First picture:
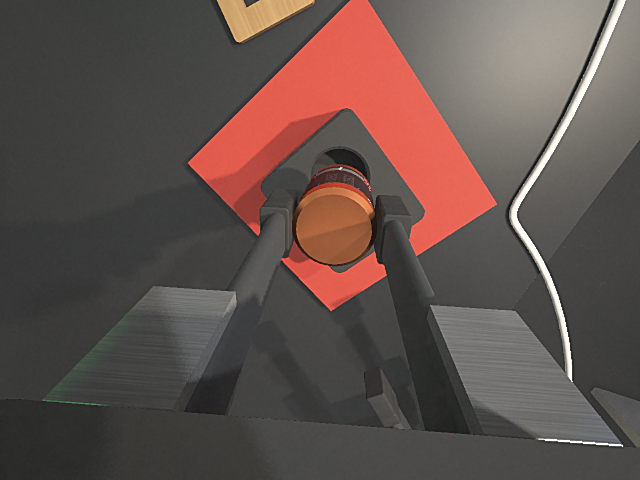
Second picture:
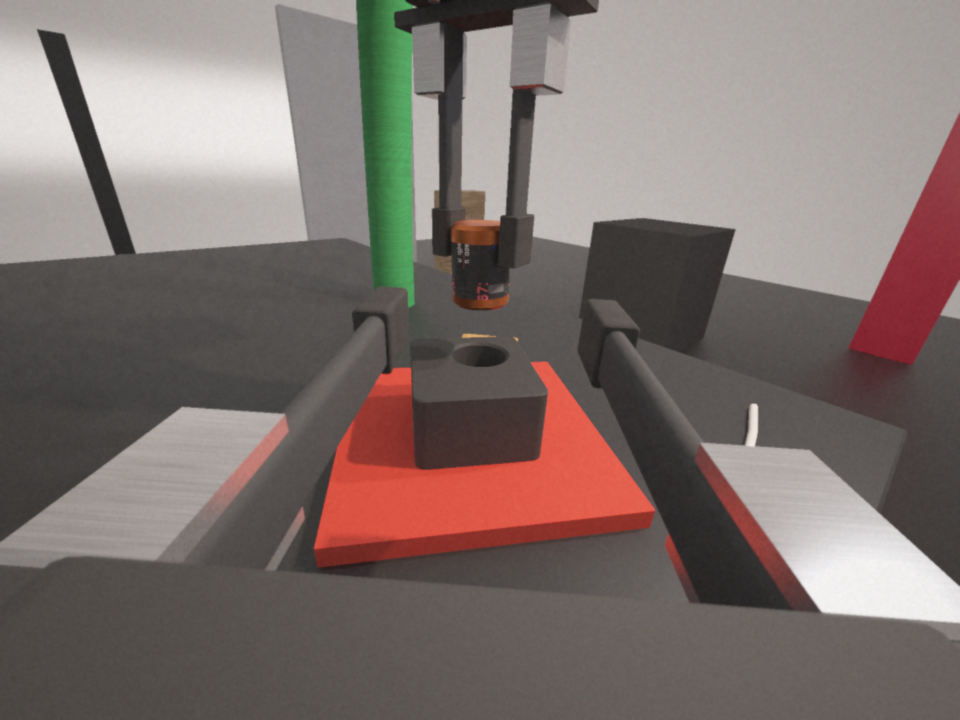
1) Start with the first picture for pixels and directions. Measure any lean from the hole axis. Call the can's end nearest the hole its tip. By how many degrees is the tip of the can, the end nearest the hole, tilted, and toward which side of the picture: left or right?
2° to the right
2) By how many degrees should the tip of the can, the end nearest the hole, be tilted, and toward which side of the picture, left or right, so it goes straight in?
2° to the left
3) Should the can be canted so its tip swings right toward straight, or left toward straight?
Left
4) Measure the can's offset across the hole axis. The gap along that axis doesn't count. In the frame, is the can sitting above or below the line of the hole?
Below
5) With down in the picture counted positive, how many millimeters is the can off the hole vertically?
1 mm
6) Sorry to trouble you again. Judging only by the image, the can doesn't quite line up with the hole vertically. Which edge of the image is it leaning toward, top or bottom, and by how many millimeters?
Bottom, 1 mm
